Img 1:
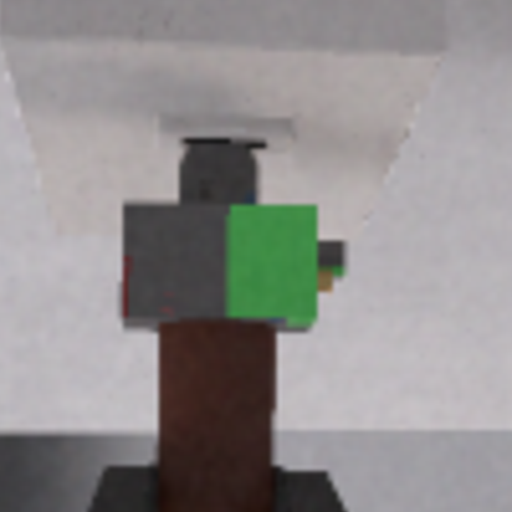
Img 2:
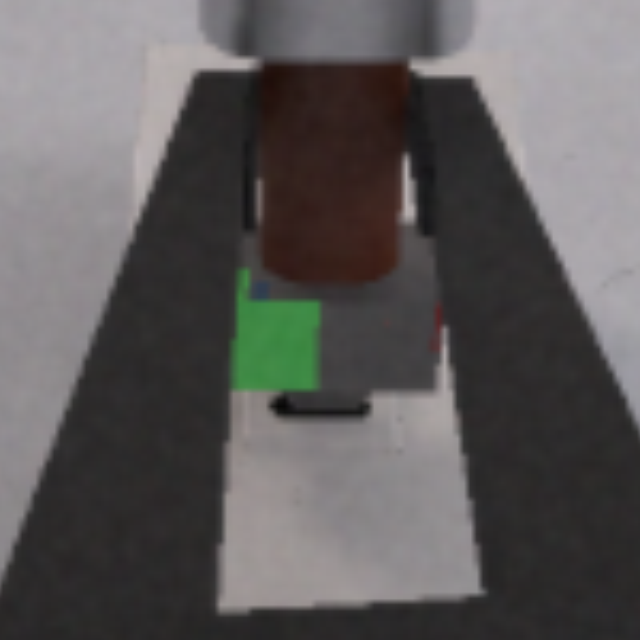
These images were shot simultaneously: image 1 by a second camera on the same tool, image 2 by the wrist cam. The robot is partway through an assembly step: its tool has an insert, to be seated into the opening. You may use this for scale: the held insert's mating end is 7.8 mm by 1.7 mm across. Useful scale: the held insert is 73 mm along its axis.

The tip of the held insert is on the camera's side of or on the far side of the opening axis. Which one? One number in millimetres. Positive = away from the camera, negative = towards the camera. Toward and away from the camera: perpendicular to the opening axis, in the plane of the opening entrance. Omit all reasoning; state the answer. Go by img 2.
0.2
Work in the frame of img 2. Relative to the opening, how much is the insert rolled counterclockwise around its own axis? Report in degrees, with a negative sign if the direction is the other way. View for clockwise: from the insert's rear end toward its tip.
0
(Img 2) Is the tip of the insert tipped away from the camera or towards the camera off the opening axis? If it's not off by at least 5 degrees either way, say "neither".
neither
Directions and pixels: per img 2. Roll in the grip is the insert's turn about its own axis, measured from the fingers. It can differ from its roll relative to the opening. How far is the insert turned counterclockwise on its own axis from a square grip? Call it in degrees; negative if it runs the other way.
0
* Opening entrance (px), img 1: x=224, y=143
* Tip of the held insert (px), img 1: x=219, y=145
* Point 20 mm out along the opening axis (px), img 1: x=219, y=344
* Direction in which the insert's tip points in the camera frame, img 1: [0.01, -0.99, 0.16]
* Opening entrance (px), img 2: x=320, y=406
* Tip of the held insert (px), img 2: x=326, y=403
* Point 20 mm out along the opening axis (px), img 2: x=327, y=249
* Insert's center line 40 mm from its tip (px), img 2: x=335, y=51
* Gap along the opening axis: 0.2 mm
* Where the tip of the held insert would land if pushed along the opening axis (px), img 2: x=326, y=405
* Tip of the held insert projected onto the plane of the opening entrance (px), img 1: x=219, y=143
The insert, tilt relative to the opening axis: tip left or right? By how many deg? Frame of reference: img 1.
Left, 1 degree
